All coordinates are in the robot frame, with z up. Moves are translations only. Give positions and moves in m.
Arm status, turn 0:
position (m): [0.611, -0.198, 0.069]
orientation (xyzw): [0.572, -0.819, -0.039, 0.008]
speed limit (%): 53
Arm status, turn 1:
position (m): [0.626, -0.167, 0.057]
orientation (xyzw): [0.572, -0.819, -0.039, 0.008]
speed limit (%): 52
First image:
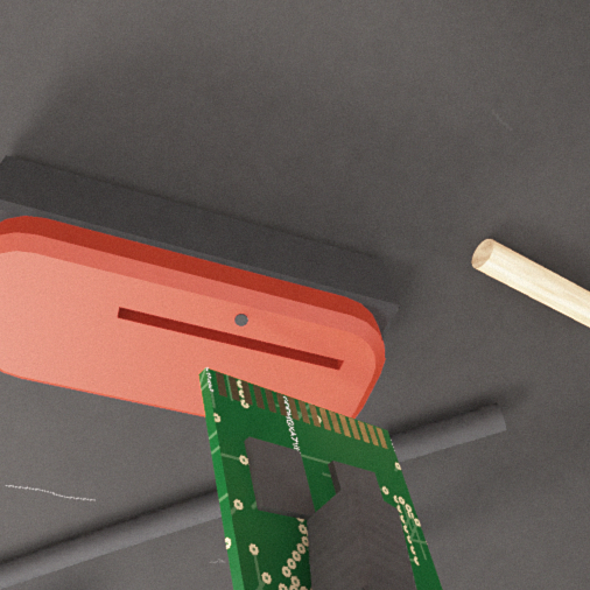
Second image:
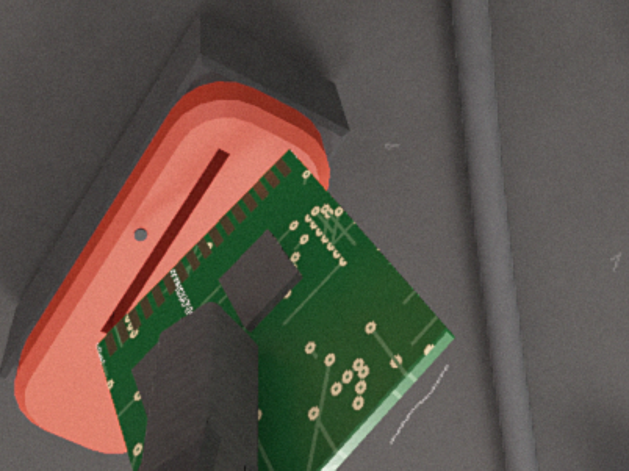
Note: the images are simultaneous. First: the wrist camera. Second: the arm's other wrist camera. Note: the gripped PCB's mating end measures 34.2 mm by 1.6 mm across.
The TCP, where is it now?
[0.626, -0.167, 0.057]
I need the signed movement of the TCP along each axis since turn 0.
[0.015, 0.031, -0.012]
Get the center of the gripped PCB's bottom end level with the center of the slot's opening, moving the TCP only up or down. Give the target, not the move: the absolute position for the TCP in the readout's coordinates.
[0.626, -0.167, 0.045]
